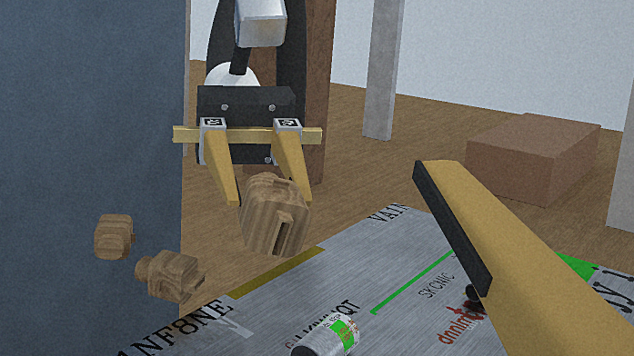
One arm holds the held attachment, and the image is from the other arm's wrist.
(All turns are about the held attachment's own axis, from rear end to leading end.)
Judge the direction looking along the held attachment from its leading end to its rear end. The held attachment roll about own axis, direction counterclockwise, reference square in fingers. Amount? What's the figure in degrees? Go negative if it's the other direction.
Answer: -11.5
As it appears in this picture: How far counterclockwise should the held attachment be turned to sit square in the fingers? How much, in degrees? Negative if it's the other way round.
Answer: 11.5
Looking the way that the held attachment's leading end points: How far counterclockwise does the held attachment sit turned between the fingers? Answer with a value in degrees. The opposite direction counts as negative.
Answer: 11.5
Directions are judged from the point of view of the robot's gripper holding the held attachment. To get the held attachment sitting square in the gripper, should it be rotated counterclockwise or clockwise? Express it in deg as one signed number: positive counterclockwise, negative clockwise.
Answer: -11.5
